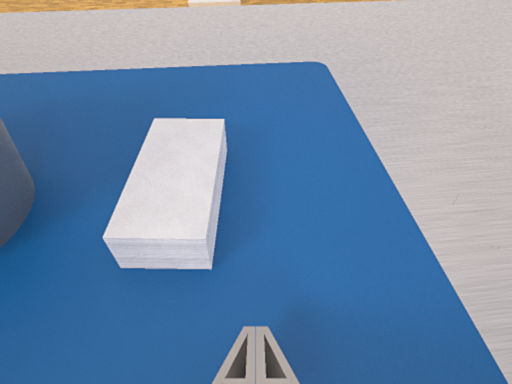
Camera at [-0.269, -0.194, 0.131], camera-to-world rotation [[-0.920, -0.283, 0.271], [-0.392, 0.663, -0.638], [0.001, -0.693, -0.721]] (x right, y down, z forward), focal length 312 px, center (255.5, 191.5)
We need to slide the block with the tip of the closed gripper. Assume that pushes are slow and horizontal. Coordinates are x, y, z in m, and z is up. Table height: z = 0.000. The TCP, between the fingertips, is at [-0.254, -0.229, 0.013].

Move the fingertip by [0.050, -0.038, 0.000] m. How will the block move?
It slides along with almost no turn.
